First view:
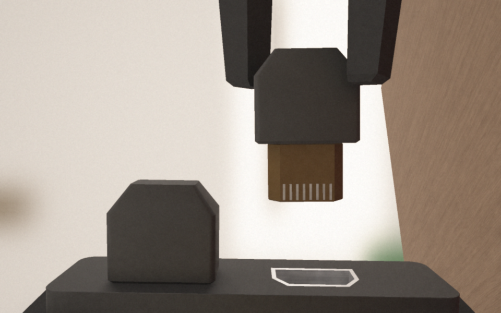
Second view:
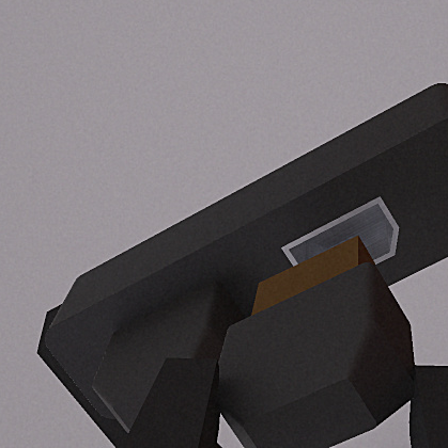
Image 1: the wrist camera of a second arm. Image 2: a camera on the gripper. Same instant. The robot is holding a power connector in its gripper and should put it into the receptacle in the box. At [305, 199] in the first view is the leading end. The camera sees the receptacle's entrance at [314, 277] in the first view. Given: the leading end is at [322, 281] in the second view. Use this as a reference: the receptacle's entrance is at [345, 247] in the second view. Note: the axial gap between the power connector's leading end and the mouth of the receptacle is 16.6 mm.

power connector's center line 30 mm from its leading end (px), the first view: [304, 67]
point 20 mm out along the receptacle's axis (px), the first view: [317, 187]
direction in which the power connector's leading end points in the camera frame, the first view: [0.01, 1.00, 0.05]
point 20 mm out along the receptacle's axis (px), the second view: [348, 309]
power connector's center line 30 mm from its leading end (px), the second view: [311, 406]
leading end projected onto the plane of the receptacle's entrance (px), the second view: [322, 232]
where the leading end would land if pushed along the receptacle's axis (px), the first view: [303, 270]

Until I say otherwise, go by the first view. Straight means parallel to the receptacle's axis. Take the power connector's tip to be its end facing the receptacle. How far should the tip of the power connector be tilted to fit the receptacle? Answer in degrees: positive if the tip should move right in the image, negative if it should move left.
-2°

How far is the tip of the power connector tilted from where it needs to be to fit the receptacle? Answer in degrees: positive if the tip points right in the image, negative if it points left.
+2°

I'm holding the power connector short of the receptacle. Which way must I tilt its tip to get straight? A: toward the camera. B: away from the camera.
B

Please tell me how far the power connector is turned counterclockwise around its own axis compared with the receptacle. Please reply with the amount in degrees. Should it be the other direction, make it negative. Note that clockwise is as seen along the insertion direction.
-1

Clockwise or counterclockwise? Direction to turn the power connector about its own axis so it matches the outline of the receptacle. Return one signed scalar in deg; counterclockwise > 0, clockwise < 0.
1

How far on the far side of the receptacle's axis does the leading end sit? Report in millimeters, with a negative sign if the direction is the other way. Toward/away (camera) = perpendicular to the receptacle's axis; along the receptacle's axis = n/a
4

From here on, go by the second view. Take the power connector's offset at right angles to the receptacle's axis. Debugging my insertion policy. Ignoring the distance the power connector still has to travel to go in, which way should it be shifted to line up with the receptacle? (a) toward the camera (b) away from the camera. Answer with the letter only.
b
